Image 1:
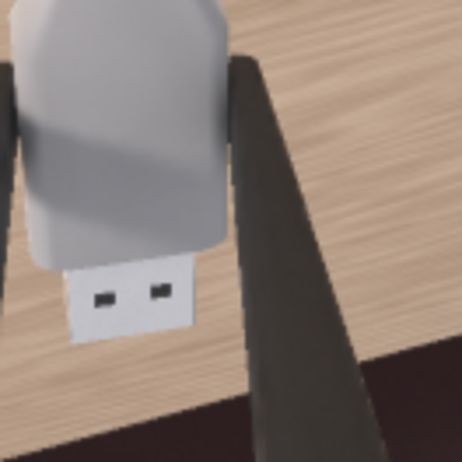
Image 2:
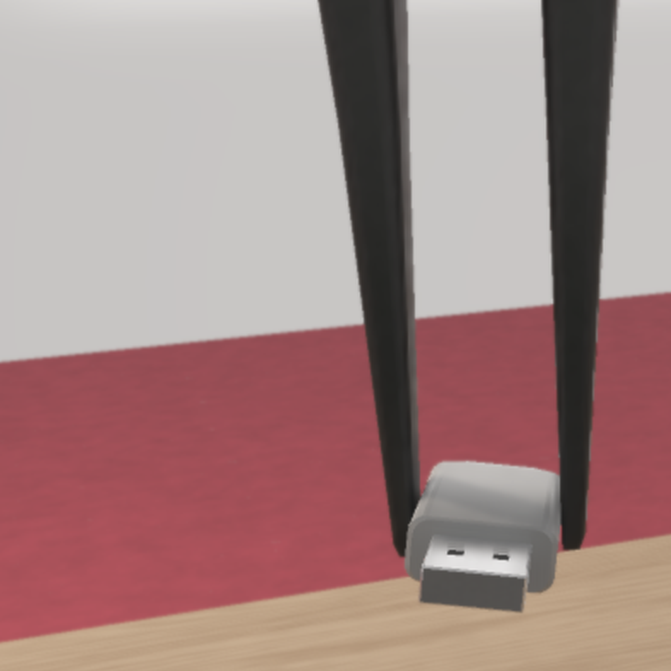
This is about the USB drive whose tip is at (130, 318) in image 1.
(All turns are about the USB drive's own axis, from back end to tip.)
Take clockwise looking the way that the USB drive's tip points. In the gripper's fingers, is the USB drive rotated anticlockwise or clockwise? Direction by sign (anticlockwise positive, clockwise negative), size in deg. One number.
9
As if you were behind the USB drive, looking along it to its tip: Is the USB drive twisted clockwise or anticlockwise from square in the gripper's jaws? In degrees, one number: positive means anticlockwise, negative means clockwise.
9
